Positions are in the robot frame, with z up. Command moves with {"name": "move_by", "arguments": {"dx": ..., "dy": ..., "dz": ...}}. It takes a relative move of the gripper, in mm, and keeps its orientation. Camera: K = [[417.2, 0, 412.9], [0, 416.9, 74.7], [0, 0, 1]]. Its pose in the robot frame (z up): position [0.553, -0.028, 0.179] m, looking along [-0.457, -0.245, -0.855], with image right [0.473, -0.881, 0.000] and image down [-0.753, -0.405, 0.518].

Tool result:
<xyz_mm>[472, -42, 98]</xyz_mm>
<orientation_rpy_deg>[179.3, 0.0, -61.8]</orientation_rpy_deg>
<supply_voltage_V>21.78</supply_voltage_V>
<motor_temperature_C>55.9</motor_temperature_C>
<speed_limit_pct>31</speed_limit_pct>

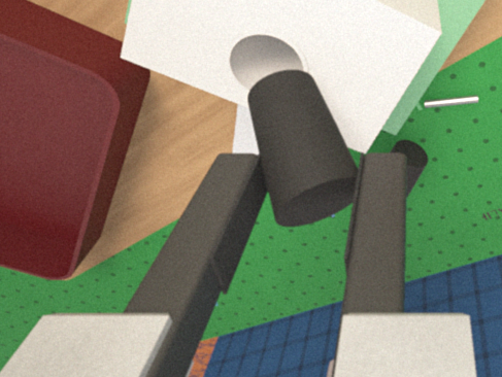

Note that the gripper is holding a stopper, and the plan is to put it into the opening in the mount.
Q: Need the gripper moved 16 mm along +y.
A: {"name": "move_by", "arguments": {"dx": 0, "dy": 16, "dz": 0}}
